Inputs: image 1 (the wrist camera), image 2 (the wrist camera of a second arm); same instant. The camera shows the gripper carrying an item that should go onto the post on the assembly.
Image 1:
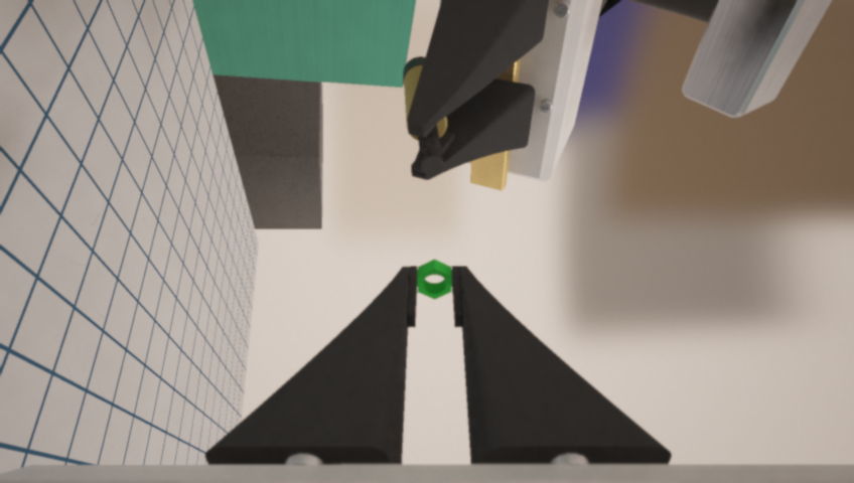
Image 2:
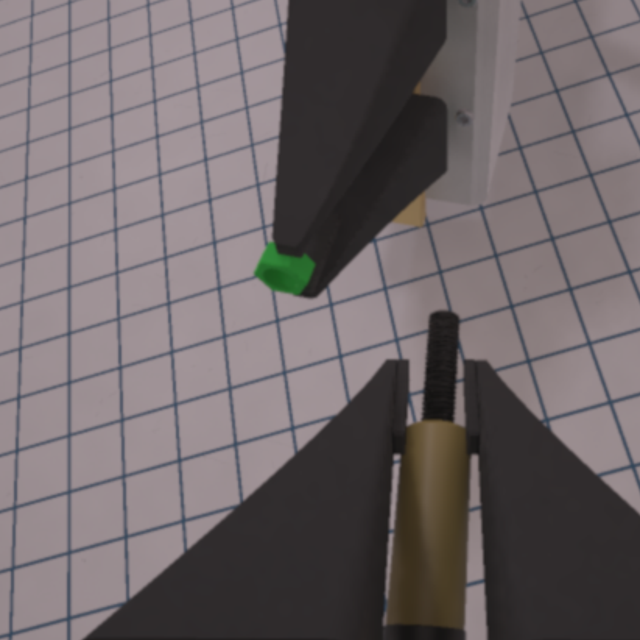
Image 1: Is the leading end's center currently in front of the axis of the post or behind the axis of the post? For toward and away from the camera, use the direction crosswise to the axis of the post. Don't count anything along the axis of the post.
Behind
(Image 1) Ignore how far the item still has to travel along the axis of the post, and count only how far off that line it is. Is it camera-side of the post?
No.
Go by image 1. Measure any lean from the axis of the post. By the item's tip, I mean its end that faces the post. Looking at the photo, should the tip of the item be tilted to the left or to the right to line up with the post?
To the left.
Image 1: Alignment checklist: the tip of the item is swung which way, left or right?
right
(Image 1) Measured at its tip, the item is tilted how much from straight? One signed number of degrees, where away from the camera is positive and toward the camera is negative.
+10°
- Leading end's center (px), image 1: [434, 273]
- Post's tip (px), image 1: [432, 166]
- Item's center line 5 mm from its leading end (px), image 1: [434, 284]
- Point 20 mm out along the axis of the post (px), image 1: [438, 216]
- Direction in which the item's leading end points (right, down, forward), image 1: [0.01, -0.54, 0.84]
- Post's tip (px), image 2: [444, 317]
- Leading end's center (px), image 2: [279, 279]
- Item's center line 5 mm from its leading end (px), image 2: [288, 259]
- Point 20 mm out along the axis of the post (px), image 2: [450, 228]
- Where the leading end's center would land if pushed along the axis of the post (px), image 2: [273, 310]
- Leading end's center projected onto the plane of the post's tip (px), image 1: [432, 257]
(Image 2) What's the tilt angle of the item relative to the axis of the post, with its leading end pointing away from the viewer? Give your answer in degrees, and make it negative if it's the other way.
-2
